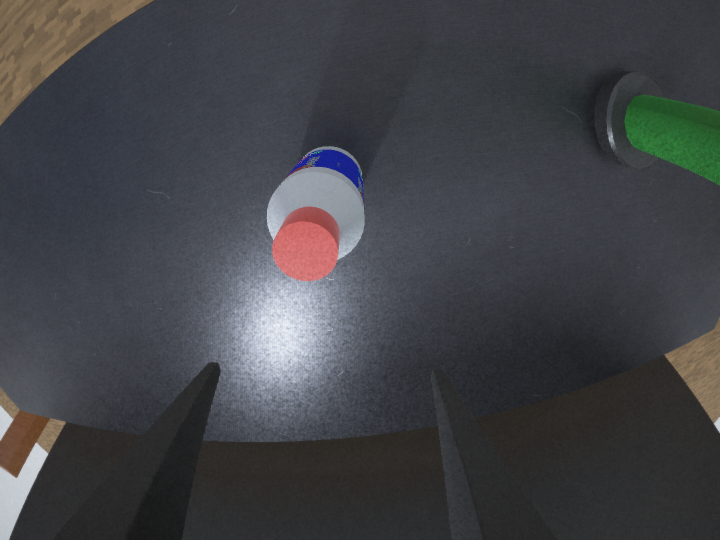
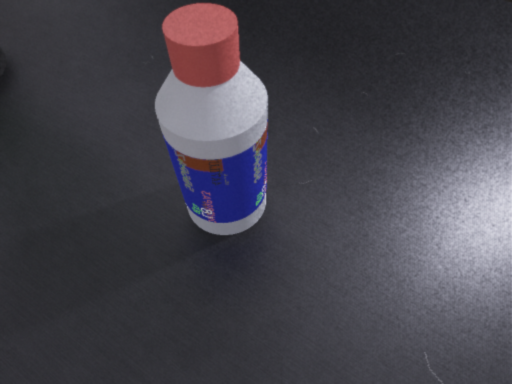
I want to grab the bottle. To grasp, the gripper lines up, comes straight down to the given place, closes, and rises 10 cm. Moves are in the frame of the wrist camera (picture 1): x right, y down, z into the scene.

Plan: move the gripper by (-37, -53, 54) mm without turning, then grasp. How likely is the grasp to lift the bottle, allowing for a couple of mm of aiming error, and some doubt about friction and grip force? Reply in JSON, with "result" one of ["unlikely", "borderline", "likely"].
{"result": "unlikely"}

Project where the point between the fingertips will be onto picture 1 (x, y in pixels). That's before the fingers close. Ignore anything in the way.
(260, 229)

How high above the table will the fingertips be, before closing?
98 mm

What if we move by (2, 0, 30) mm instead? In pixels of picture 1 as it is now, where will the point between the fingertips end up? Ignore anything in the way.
(334, 350)

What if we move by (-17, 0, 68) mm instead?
(304, 332)
